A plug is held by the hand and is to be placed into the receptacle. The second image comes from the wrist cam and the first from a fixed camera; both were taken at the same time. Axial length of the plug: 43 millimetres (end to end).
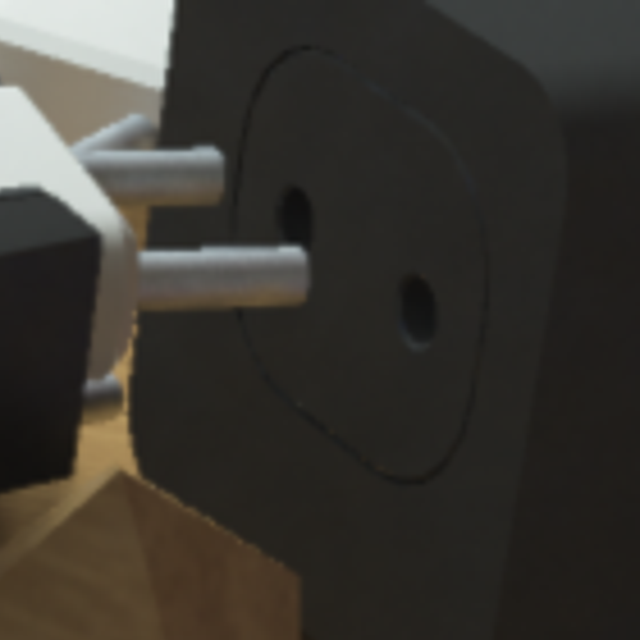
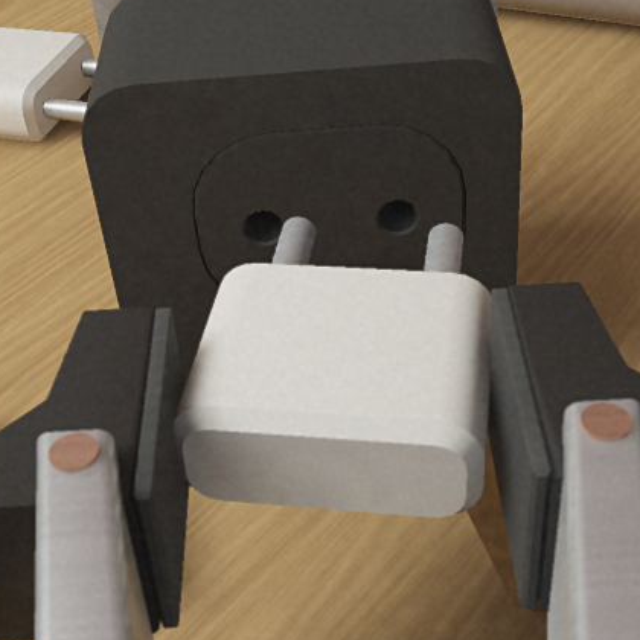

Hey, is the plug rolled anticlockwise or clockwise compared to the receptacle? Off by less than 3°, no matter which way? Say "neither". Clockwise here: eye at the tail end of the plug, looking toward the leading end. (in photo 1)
neither
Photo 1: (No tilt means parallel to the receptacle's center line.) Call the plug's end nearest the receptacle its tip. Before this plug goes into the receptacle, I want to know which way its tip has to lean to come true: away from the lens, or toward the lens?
Away from the lens
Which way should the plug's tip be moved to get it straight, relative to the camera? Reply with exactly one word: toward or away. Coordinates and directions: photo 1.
away
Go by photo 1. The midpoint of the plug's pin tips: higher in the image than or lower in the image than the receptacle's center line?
higher
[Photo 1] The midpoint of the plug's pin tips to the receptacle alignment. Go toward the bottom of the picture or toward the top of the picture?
down
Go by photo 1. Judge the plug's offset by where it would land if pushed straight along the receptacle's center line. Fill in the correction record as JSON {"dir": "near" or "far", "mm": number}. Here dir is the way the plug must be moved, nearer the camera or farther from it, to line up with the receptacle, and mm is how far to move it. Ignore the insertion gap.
{"dir": "far", "mm": 8.0}
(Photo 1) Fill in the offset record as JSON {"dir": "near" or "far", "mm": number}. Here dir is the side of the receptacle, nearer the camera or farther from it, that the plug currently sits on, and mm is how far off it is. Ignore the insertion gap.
{"dir": "near", "mm": 8.0}
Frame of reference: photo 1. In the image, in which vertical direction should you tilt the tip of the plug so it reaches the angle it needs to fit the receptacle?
Up
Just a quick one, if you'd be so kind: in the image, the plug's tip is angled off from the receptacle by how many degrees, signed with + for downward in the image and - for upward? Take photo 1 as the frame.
+5°
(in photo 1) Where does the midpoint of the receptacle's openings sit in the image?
(353, 265)
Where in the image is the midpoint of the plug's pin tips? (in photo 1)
(261, 225)
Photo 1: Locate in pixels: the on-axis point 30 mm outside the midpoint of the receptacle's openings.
(30, 307)
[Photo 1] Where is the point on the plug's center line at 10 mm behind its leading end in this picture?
(141, 228)
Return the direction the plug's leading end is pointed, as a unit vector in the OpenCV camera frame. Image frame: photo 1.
[0.96, -0.08, 0.28]
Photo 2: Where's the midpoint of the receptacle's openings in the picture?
(330, 222)
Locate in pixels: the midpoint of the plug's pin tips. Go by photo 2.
(372, 232)
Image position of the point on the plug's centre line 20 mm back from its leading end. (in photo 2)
(352, 330)
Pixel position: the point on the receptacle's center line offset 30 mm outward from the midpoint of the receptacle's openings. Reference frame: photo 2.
(339, 363)
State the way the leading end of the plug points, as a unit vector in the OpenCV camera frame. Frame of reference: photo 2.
[0.15, -0.63, 0.77]
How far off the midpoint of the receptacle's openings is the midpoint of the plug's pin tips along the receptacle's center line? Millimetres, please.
13.0 mm
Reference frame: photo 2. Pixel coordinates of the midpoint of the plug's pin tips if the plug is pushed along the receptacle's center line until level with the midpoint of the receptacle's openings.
(366, 177)
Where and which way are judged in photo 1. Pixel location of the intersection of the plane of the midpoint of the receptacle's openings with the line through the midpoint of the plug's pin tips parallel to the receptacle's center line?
(401, 208)
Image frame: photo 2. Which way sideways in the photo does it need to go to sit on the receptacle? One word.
left
